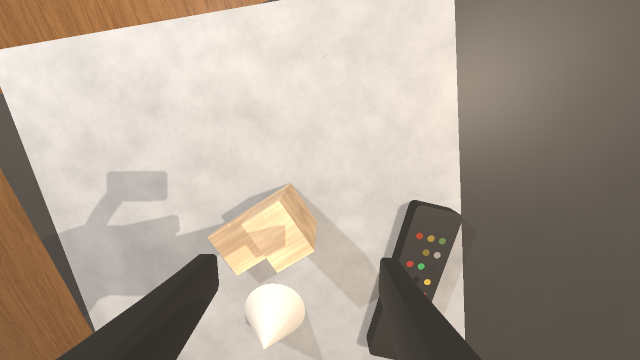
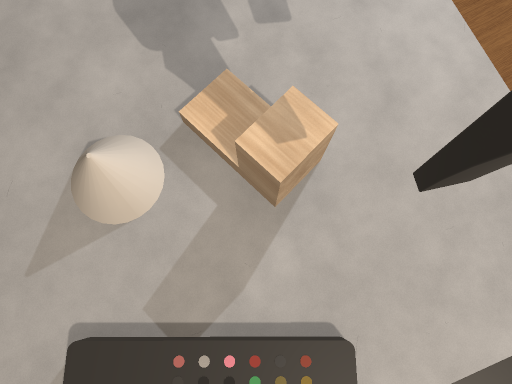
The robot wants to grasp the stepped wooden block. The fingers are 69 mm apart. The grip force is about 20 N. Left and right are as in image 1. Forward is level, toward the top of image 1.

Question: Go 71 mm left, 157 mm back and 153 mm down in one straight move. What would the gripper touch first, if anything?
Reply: The cone
